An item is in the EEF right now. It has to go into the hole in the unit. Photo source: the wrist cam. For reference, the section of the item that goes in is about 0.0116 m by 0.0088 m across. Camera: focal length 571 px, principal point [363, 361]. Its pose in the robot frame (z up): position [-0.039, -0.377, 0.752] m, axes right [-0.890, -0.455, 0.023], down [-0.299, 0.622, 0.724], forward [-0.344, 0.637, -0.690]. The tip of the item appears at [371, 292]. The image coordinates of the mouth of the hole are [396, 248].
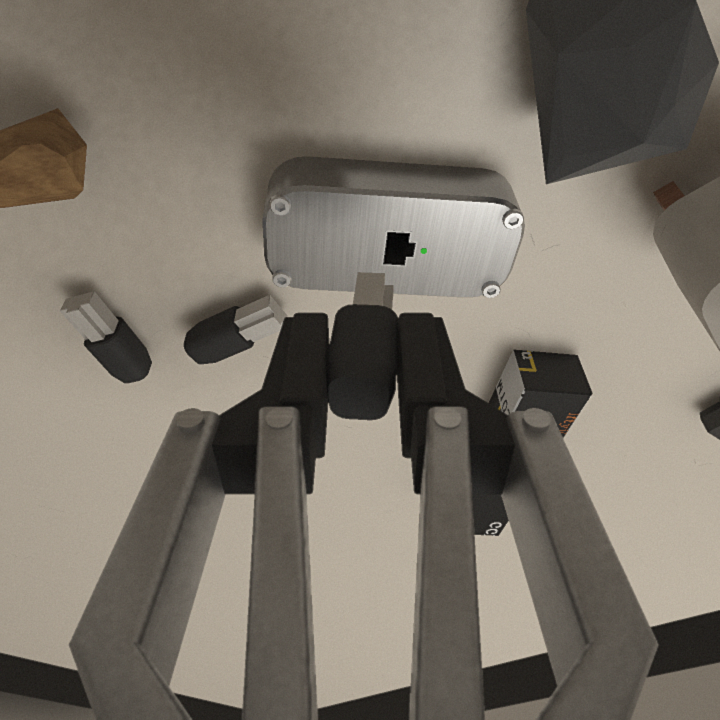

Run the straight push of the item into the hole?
No. Swing the item's tail end 5.1 degrees right and 6.3 degrees away from the camera, pivoting on its tip. Twist it 4.9 degrees clockwise, as seen from its tail end. Shift the item 7.8 mm right and 12.1 mm away from the camera. Then guide it straight in.

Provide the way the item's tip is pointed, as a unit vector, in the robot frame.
[-0.13, 0.04, -0.99]

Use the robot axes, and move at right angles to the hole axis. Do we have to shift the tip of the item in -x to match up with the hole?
Yes

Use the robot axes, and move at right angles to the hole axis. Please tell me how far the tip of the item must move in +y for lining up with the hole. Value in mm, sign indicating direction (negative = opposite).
6.1

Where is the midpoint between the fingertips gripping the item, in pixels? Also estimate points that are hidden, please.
[363, 341]

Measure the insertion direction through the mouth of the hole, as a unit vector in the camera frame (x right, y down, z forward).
[-0.02, -0.72, 0.69]

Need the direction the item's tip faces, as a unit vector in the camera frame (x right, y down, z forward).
[0.08, -0.65, 0.76]

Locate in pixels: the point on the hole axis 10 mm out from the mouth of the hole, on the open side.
[398, 269]

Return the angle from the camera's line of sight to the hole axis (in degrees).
35.5 degrees

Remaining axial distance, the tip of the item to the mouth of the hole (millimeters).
34.1 mm

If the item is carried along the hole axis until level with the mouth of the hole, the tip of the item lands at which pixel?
[367, 216]

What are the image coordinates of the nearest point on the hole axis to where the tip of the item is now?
[404, 325]
